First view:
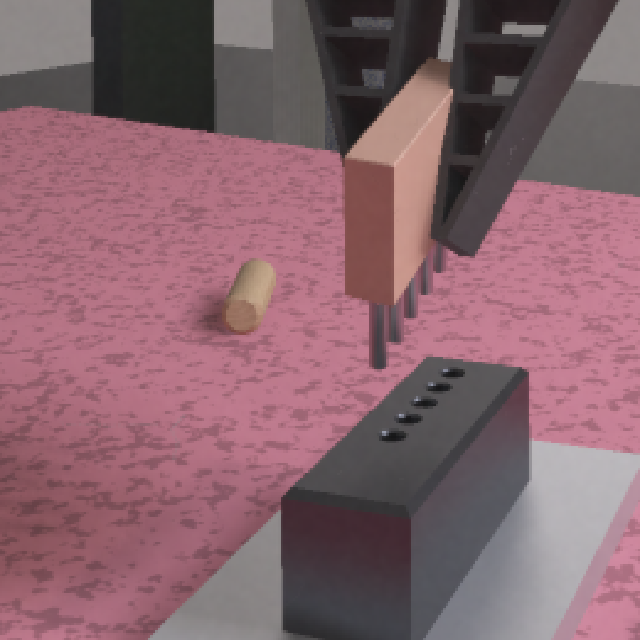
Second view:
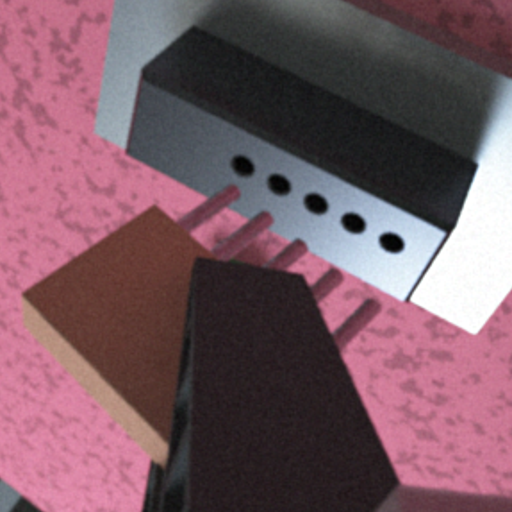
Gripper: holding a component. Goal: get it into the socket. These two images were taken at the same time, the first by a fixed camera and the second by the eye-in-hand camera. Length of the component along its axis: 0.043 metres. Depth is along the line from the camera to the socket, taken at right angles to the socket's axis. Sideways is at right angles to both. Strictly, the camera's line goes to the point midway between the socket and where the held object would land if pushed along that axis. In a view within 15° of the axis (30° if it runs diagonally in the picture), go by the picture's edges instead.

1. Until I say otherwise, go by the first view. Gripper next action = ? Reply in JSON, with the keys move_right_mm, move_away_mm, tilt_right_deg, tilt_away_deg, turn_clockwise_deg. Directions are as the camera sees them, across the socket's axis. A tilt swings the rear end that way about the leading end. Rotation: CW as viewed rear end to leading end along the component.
{"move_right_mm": 2.4, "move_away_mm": -3.0, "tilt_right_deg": -1, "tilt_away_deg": 17, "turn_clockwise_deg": 0}
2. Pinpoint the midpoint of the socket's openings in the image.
(423, 402)
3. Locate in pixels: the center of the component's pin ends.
(410, 313)
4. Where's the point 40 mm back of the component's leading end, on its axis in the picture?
(412, 123)
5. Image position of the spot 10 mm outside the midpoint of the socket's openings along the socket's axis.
(423, 349)
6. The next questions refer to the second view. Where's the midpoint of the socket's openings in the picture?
(315, 204)
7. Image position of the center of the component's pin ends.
(301, 245)
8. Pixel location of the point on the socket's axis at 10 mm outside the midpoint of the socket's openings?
(297, 234)
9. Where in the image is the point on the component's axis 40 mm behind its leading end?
(129, 389)
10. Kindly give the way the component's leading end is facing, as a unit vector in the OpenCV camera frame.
[0.67, -0.49, 0.57]
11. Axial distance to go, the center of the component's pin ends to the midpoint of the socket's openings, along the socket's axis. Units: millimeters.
16 mm
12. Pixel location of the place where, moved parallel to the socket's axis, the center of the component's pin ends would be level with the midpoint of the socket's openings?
(330, 196)
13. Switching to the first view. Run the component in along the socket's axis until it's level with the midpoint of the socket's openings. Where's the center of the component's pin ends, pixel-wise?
(411, 396)
